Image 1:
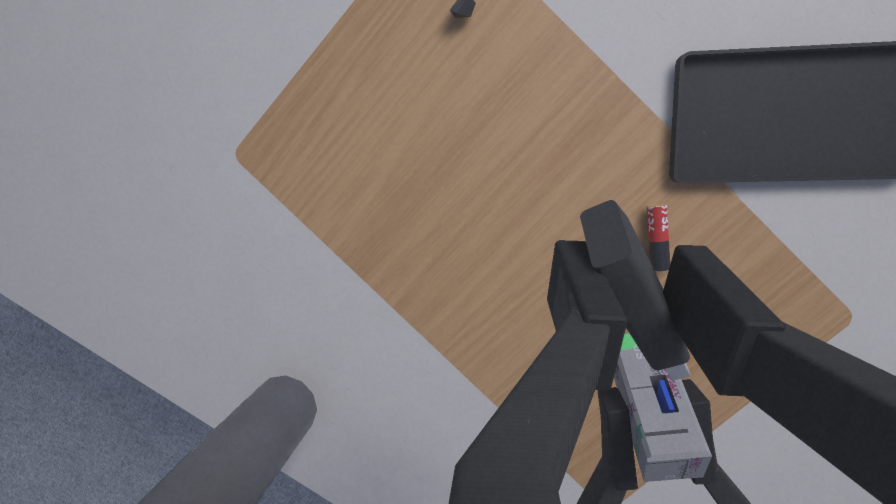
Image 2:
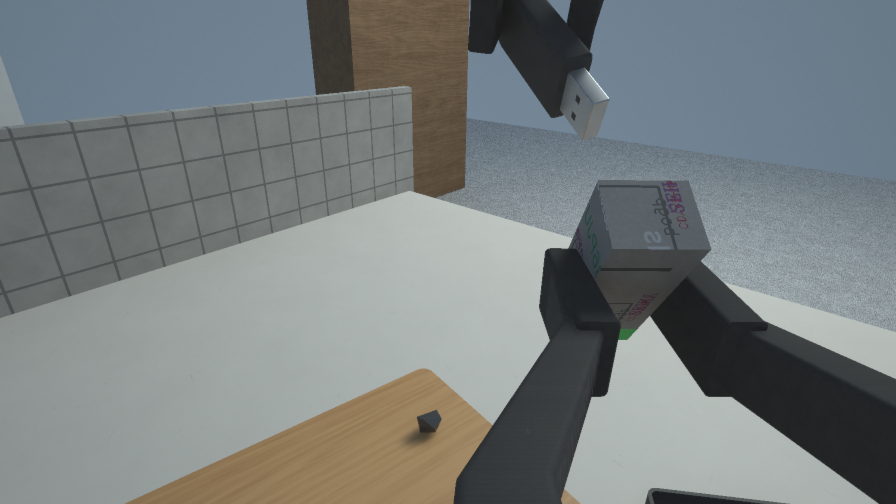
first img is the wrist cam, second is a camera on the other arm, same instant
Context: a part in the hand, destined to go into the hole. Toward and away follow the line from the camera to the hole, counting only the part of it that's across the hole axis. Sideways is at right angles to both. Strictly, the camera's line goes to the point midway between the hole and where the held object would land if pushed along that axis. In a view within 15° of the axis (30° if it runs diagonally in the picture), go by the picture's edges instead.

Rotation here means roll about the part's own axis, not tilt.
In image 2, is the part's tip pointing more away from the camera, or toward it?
Toward
